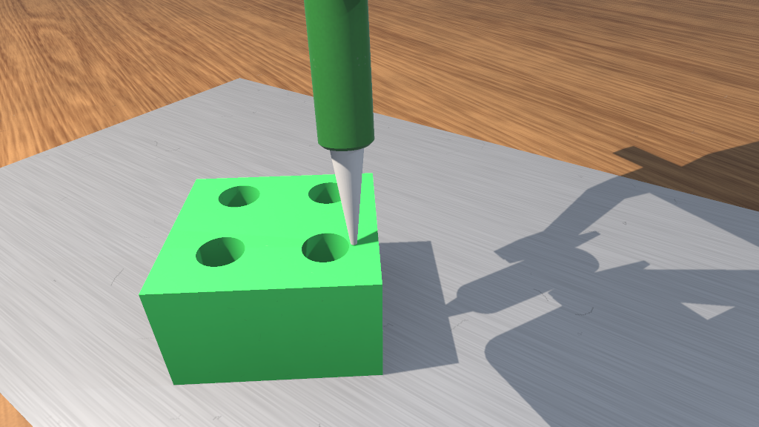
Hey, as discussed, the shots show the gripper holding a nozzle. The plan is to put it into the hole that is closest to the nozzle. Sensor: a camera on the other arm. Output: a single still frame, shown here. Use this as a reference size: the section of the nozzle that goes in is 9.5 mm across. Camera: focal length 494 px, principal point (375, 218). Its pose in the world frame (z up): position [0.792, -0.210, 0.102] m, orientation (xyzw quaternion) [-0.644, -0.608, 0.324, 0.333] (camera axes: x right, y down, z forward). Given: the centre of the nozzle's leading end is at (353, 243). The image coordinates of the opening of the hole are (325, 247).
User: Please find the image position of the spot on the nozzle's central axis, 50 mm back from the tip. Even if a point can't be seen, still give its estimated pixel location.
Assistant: (340, 65)
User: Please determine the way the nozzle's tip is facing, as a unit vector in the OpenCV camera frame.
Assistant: [0.05, 0.90, 0.43]
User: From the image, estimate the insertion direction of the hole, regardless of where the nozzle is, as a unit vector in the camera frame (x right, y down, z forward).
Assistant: [0.01, 0.82, 0.57]
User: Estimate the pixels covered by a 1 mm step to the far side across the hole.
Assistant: 2.1
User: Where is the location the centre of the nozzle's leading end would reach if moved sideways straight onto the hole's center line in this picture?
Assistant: (325, 246)
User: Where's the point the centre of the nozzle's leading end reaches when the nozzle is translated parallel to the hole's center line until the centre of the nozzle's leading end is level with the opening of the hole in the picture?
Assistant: (353, 244)
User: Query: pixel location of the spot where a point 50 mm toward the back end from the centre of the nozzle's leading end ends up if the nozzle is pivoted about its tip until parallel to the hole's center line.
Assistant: (345, 73)
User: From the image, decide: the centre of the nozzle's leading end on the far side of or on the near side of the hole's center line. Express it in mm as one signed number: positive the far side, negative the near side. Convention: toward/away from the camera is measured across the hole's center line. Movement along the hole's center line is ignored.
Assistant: 0.5
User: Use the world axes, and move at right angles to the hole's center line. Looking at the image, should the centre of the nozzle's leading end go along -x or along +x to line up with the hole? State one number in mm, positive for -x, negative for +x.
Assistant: -0.9
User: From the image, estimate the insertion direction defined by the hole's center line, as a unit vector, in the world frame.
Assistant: [0.00, 0.00, -1.00]
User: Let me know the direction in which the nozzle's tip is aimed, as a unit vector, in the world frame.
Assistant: [0.17, 0.03, -0.99]
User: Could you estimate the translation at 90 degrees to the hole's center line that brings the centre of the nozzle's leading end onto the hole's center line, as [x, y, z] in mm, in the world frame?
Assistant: [0.9, -8.3, 0.0]
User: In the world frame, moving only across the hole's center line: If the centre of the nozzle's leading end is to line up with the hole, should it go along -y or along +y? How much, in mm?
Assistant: -y, 8.3 mm
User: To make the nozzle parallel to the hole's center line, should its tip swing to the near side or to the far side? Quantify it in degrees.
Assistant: far side, 10 degrees
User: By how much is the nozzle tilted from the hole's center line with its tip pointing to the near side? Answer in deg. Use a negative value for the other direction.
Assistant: 10
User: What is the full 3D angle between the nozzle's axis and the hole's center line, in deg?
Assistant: 10 degrees
